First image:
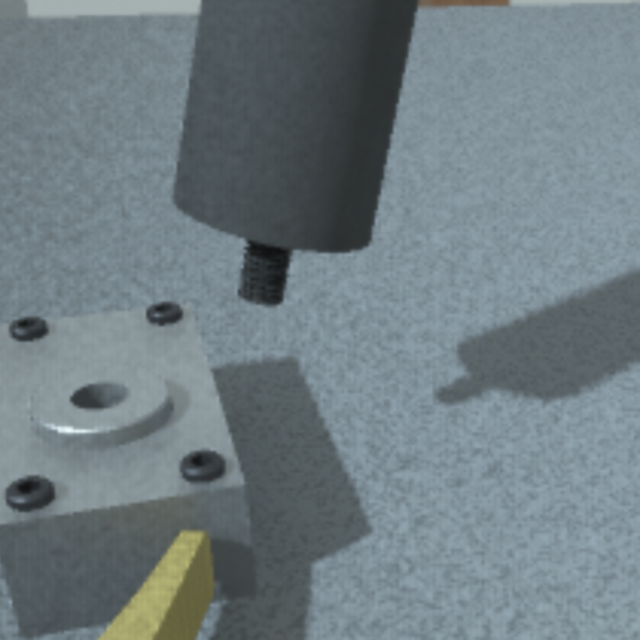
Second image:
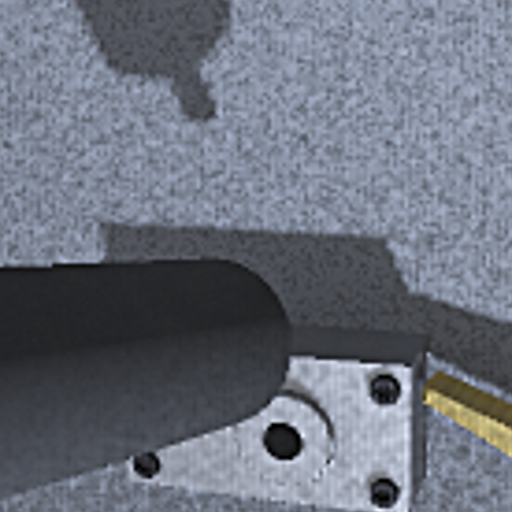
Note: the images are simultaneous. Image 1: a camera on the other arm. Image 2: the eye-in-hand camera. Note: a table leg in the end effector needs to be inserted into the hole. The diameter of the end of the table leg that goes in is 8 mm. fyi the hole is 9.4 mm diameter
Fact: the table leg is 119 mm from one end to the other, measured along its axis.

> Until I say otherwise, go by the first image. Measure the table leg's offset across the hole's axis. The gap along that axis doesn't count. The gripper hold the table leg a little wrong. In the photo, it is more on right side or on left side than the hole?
Right side
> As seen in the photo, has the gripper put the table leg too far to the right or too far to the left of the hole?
It has put it too far to the right.
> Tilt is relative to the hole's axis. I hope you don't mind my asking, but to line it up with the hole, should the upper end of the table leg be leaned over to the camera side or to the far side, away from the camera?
Camera side
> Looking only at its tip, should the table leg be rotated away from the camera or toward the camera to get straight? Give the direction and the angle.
Away from the camera, 4°
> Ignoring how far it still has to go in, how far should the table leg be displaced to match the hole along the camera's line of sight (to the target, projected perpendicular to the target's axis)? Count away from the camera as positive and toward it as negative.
-5.8 mm
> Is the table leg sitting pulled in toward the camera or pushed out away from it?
Pushed out away from the camera, 5.8 mm.
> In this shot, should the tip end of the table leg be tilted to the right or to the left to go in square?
It should be tilted to the right.
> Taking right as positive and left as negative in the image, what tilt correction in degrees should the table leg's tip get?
15°
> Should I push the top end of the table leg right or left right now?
Left
